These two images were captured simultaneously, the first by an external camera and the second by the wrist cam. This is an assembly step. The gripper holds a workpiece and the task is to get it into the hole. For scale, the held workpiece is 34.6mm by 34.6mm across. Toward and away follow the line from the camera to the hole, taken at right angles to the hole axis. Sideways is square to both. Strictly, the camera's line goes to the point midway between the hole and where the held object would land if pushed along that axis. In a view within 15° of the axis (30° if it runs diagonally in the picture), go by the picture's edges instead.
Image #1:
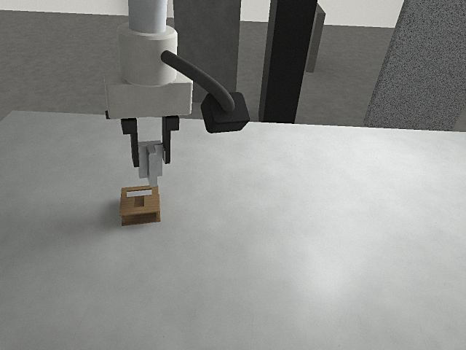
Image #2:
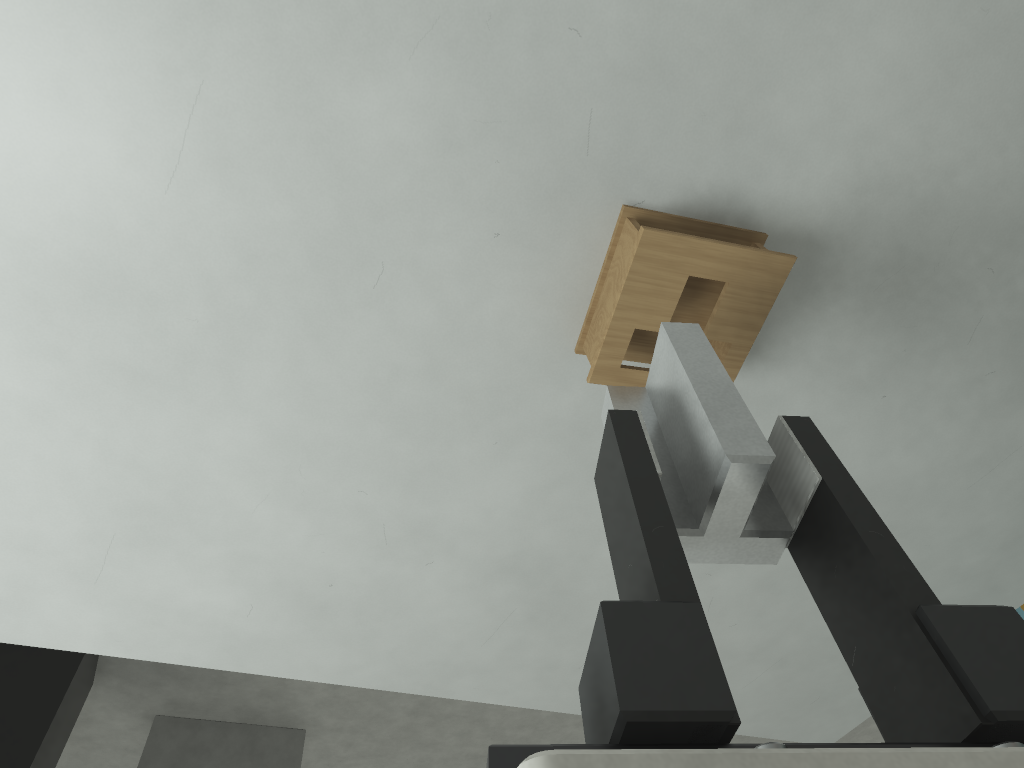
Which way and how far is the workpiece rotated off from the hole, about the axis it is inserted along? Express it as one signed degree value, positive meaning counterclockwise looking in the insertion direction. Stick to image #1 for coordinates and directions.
+9.1°

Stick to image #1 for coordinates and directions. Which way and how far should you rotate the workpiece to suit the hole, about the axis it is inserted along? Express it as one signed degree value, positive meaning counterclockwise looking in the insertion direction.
-9.1°

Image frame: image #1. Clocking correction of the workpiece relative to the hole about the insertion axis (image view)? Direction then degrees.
CW 9.1 deg

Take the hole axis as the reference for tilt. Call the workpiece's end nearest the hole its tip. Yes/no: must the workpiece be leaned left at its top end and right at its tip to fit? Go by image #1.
yes

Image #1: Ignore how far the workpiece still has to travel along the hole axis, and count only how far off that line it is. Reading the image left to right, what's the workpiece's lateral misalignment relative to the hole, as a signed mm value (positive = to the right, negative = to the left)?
+23 mm

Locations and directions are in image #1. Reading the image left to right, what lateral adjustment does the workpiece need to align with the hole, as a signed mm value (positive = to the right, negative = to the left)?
-23 mm
